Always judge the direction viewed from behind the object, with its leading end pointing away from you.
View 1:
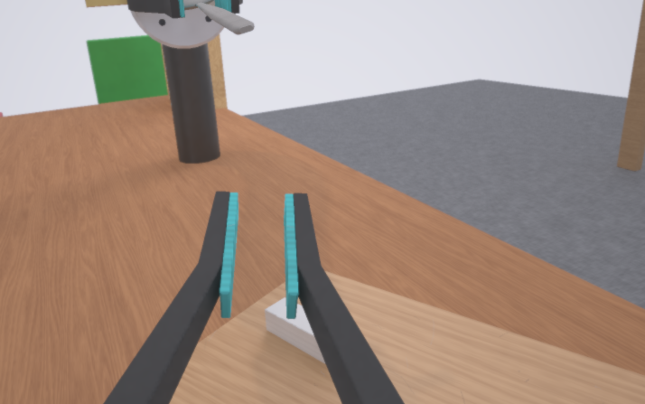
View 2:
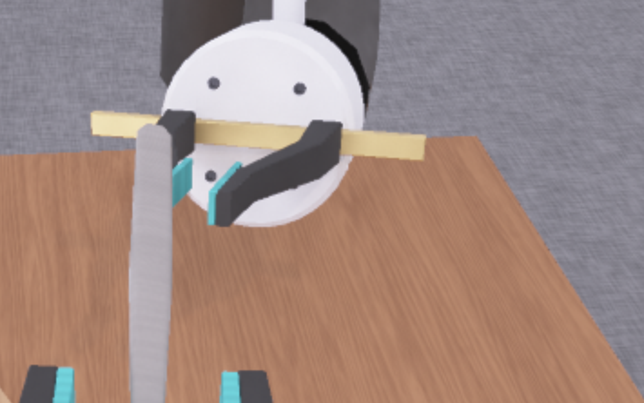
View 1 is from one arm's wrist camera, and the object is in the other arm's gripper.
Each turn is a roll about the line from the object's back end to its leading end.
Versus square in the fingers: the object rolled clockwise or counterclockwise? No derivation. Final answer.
clockwise
